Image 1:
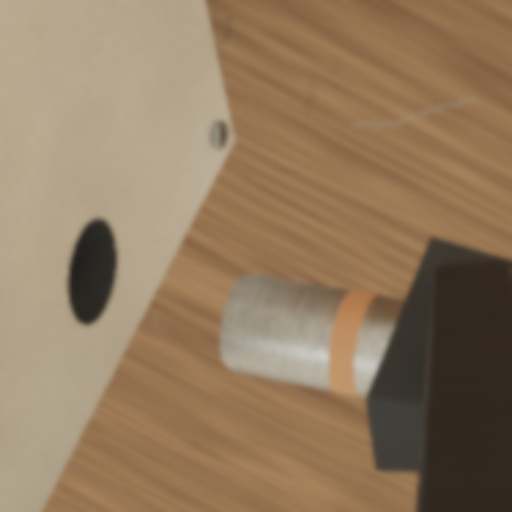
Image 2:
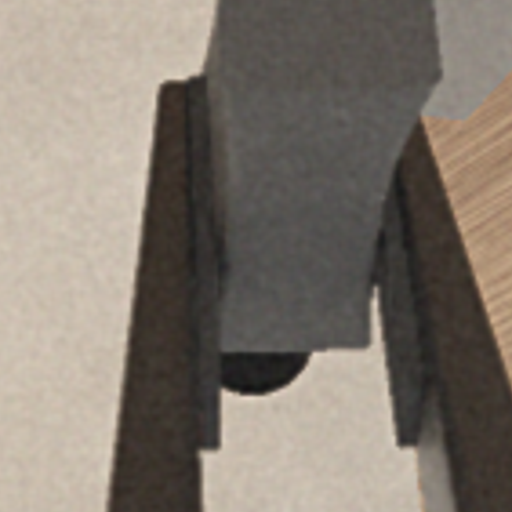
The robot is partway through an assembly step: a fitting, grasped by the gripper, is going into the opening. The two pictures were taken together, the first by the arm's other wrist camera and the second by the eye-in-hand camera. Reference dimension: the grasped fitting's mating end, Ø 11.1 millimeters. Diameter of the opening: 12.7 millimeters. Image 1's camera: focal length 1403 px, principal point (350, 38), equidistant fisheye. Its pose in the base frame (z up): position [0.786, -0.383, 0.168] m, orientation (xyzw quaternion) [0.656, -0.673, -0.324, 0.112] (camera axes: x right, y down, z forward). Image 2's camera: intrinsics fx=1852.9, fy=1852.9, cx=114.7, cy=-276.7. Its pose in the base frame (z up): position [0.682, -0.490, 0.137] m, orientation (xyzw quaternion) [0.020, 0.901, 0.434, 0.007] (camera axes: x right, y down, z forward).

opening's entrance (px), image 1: (93, 271)
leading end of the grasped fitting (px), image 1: (239, 321)
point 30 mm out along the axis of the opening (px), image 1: (340, 306)
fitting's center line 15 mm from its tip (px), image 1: (368, 345)
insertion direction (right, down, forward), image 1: [-0.95, -0.07, 0.29]
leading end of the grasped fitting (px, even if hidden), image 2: (272, 283)
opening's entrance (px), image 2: (250, 331)
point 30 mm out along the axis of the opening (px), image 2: (255, 202)
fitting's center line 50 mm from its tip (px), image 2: (303, 26)
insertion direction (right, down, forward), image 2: [0.04, 0.62, 0.78]
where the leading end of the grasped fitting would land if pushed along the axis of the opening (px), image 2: (267, 359)
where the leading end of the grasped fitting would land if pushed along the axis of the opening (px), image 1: (86, 298)

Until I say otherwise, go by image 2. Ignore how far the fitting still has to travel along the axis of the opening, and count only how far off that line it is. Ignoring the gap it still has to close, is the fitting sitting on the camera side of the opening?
Yes

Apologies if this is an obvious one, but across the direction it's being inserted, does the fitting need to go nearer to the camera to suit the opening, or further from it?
further

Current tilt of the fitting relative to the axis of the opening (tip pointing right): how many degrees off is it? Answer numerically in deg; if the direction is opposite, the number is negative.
-1

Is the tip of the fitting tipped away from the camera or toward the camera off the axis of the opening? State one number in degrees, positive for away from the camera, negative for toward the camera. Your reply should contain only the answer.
2

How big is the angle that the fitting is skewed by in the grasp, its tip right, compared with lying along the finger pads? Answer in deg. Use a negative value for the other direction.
0
